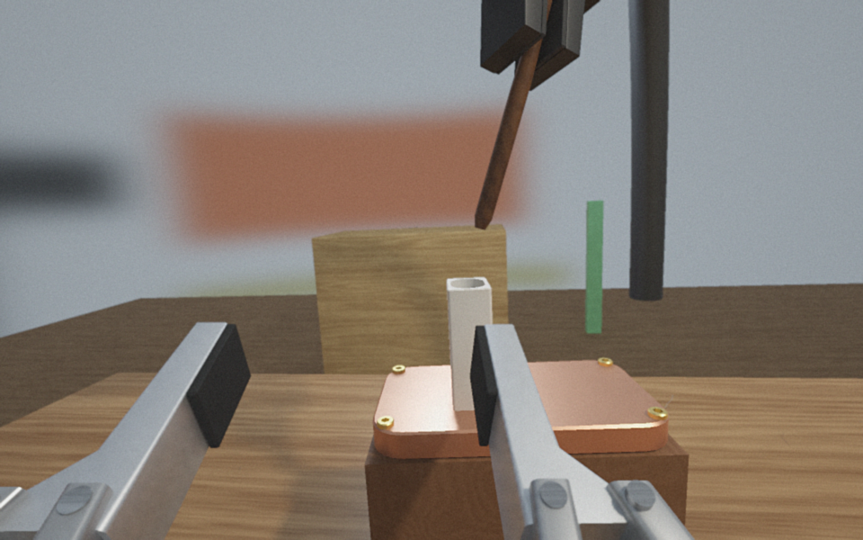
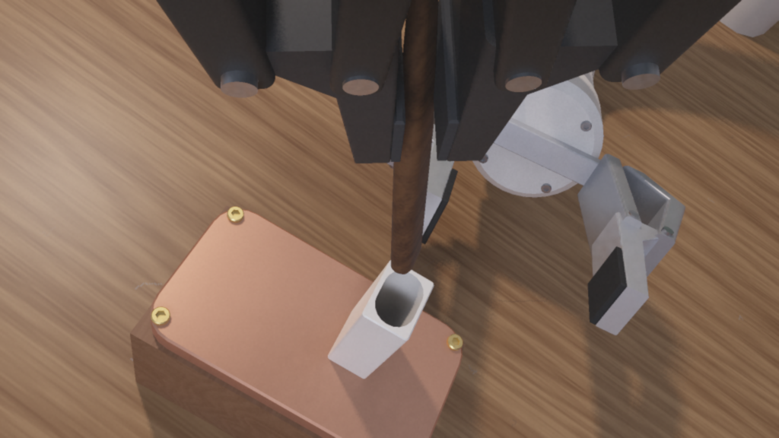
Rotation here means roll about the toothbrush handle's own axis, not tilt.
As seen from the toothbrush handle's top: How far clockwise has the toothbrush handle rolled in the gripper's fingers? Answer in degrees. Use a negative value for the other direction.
25
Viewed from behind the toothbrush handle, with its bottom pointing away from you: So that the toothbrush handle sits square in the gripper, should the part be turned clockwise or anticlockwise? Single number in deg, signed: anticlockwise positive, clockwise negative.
25
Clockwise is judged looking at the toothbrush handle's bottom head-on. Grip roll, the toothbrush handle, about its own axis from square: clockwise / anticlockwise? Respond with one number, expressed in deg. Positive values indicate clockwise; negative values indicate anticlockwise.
-25
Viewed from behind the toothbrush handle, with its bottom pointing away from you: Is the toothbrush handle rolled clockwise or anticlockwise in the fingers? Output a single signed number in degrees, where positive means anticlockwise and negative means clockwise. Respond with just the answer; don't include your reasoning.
-25
